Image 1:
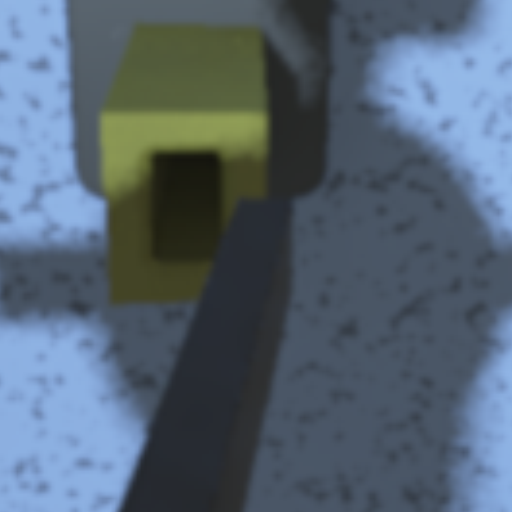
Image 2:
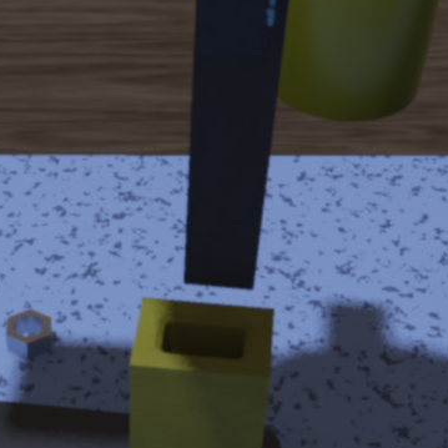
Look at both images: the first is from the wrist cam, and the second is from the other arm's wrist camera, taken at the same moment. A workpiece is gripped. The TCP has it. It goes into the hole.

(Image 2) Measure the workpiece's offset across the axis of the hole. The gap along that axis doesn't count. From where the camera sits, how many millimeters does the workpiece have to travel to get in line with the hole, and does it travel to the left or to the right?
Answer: 2.6 mm, to the left
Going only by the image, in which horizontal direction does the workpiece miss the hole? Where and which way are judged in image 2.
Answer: Rightward
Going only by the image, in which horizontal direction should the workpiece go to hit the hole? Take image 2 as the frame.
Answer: Leftward
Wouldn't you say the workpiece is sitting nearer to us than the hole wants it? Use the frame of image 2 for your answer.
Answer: No
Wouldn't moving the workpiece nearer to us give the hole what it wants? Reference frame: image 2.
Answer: Yes
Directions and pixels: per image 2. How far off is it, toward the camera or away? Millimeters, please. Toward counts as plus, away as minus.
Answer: -11.1 mm
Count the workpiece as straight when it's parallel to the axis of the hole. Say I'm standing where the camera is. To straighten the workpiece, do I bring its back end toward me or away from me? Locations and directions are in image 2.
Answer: Away
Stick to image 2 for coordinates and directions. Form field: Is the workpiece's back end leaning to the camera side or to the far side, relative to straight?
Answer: The back end leans 8° to the camera side.
